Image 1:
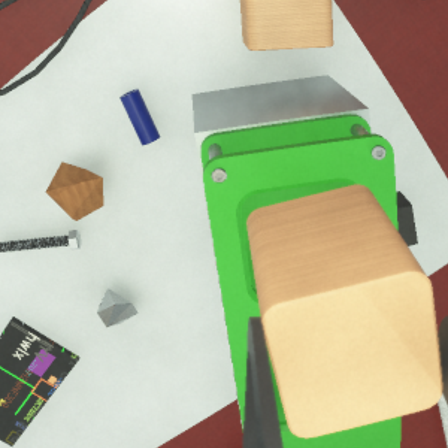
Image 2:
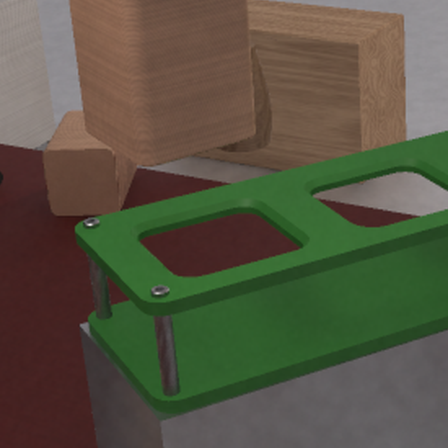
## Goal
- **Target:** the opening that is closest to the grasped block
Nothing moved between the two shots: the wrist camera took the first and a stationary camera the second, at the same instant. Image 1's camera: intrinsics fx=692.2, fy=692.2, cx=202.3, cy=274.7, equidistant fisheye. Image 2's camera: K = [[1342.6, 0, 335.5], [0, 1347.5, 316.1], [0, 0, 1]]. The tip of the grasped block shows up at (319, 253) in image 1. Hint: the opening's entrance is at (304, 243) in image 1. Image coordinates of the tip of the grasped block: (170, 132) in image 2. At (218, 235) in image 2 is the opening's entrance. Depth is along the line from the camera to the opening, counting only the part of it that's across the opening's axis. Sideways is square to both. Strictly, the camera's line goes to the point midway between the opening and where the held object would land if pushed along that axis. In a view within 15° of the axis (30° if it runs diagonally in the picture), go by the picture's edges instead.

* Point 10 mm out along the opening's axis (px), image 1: (309, 255)
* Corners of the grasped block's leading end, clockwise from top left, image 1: (245, 212), (368, 182), (387, 292), (273, 320)
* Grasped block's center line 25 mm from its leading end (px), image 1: (333, 292)
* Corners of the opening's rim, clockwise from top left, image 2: (130, 227), (250, 197), (310, 243), (183, 277)
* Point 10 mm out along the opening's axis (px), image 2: (215, 204)
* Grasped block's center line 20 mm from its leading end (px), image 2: (163, 63)
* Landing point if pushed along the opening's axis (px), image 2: (182, 244)
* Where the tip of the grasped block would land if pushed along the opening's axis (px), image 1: (301, 212)
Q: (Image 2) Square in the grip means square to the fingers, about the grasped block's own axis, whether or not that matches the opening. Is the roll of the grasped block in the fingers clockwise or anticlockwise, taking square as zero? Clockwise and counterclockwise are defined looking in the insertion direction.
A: Anticlockwise
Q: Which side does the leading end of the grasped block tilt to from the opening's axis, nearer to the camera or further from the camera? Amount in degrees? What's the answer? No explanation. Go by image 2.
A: 1 degree further
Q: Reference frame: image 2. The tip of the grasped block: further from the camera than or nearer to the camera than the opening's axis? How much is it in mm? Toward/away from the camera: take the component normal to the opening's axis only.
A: 4.3 mm nearer
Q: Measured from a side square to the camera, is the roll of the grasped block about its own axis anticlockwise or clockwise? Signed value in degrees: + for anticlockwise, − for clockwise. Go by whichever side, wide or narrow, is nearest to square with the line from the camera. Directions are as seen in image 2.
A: 27
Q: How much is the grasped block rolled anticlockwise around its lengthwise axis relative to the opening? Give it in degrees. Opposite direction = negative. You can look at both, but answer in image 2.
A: 6
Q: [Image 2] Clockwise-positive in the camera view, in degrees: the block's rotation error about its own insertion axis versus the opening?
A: -6°
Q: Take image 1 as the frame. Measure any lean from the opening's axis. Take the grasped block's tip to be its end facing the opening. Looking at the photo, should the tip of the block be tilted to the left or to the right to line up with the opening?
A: To the left.
